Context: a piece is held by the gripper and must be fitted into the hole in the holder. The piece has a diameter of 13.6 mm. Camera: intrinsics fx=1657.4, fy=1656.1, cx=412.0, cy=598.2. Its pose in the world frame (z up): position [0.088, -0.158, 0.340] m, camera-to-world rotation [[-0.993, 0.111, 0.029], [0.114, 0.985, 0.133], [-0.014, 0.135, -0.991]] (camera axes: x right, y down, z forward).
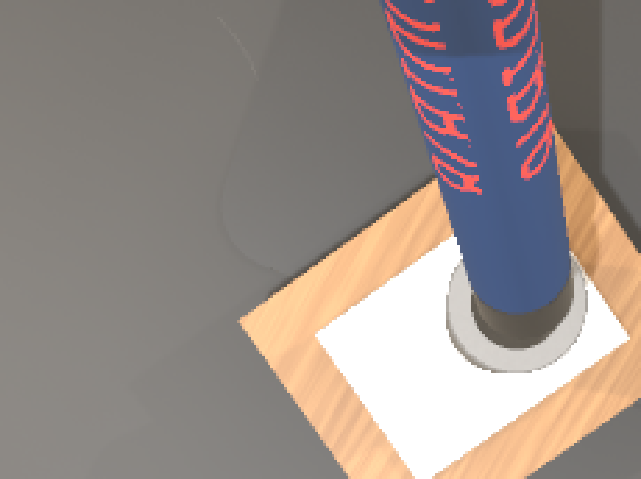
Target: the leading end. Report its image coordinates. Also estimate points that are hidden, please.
(525, 293)
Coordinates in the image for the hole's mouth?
(517, 302)
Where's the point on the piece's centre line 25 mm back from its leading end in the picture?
(509, 226)
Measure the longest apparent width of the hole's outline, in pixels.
95
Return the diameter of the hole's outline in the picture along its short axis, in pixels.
92
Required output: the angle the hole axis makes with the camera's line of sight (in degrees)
4
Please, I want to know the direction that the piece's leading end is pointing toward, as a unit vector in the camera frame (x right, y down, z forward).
[0.14, 0.15, 0.98]
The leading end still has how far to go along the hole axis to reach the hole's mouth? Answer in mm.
Can't tell exactly from nearly end-on: about 8 to 35 mm. A side view would help.
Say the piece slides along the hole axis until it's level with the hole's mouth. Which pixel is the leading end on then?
(515, 302)
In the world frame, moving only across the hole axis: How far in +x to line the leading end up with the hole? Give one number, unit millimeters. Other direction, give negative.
0
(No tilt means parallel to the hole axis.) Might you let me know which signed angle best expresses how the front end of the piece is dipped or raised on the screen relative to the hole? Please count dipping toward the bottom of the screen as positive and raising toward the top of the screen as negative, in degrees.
+16°
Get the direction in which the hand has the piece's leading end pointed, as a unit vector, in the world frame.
[-0.10, 0.29, -0.95]
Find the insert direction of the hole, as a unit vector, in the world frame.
[0.00, 0.00, -1.00]
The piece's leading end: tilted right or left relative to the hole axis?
Right
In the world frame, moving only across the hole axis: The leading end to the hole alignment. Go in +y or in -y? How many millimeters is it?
0 mm
